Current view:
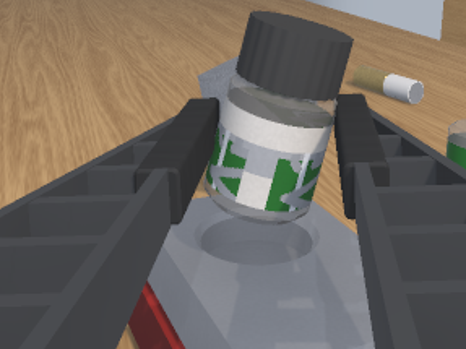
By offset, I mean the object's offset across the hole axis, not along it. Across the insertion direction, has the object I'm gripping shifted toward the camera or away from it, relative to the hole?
It has shifted toward the camera.
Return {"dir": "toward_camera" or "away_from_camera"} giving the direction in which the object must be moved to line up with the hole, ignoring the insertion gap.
{"dir": "away_from_camera"}
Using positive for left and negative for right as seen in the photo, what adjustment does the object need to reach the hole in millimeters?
-1.0 mm
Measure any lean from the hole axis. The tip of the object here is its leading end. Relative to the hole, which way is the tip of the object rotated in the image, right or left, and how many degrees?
Left, 11 degrees
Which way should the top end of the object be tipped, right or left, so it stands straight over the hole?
It should be tipped left.
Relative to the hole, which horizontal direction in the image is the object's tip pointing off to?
Left
